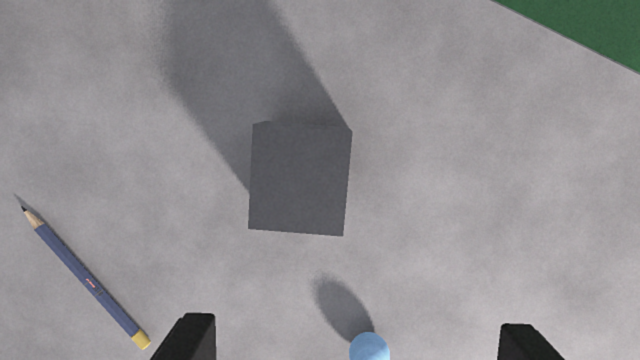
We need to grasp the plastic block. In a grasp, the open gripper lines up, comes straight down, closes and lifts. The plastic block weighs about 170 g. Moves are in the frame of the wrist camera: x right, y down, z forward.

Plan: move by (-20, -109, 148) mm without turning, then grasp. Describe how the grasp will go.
The fingers miss it, and close on air.

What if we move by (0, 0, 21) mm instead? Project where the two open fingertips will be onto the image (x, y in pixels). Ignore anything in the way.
(232, 324) and (469, 332)

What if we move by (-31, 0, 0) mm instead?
(112, 349) and (390, 359)

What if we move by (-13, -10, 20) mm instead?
(192, 296) and (432, 304)

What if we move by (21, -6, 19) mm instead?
(290, 308) and (531, 317)

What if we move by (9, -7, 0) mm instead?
(248, 324) and (528, 334)

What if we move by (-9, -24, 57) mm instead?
(228, 241) and (417, 247)
